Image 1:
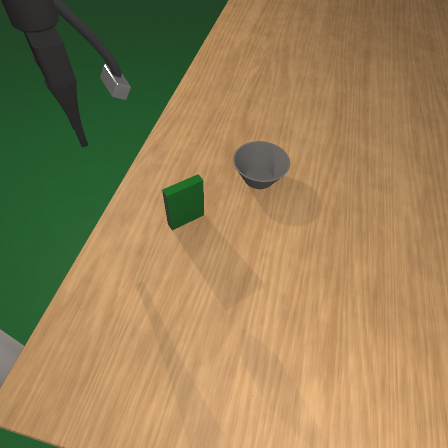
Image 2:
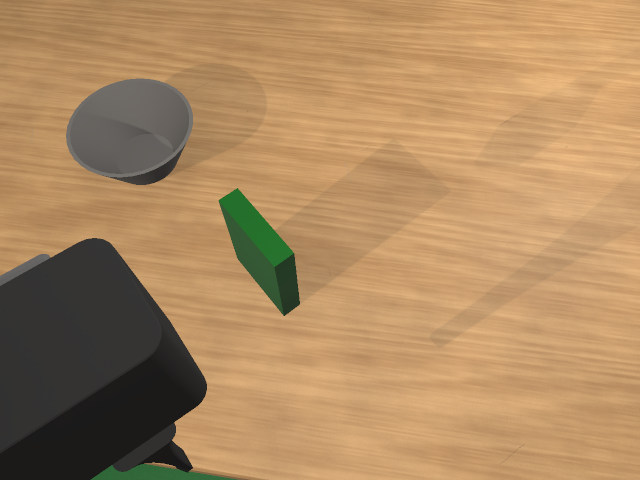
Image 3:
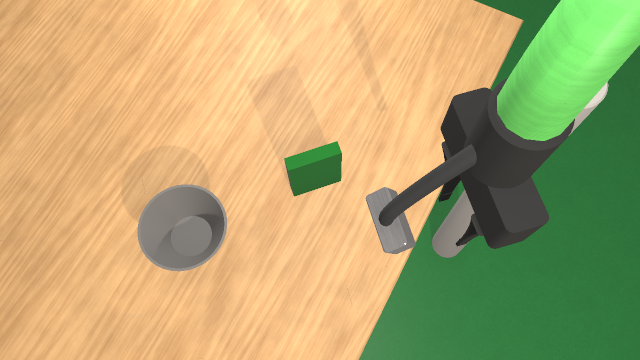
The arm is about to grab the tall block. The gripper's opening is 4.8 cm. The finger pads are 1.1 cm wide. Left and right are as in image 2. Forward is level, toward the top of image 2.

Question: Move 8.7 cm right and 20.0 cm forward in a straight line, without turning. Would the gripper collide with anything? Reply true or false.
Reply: false
